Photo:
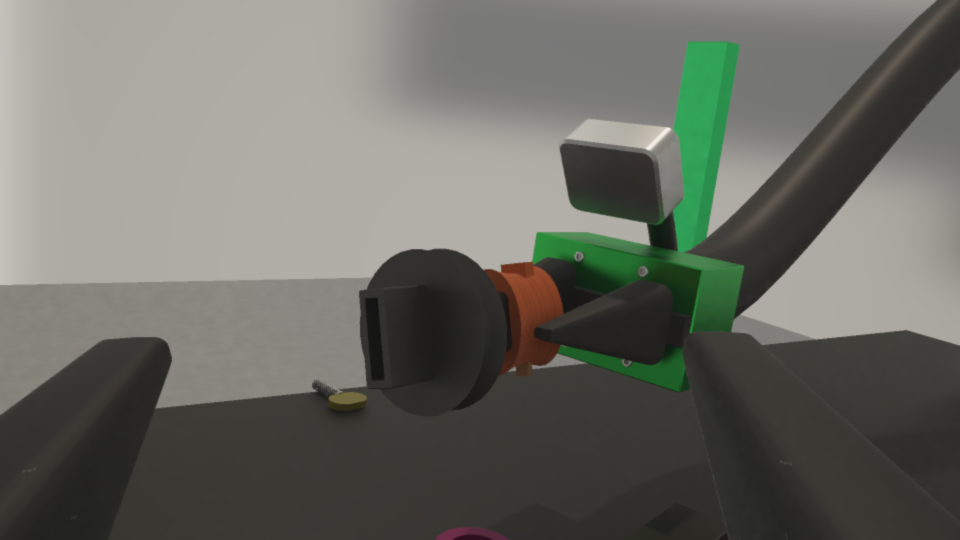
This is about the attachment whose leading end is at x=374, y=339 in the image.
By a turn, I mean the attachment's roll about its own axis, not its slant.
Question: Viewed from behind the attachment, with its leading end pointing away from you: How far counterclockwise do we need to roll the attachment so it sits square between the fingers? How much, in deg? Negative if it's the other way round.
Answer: 16.9
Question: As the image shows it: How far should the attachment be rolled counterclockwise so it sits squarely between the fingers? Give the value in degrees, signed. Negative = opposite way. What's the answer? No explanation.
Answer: -16.9
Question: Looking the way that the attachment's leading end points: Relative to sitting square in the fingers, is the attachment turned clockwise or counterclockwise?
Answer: Clockwise
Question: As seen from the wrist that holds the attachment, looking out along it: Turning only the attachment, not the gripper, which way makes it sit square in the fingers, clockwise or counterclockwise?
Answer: Counterclockwise
